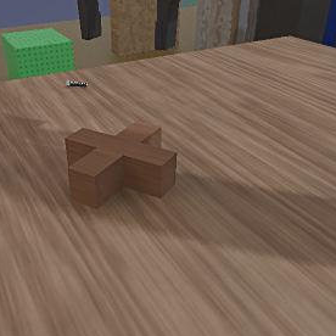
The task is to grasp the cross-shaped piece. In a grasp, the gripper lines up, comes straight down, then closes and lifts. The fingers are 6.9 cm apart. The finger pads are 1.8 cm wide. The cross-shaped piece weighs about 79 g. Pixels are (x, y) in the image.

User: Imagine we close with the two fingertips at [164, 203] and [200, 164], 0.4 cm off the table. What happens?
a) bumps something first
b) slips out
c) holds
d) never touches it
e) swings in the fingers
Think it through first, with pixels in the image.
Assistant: Way in: clear.
The fingers overlap it by 2.5 cm from their tips.
They meet a corner or a slope.
That's too steep for friction to hold.
Answer: b
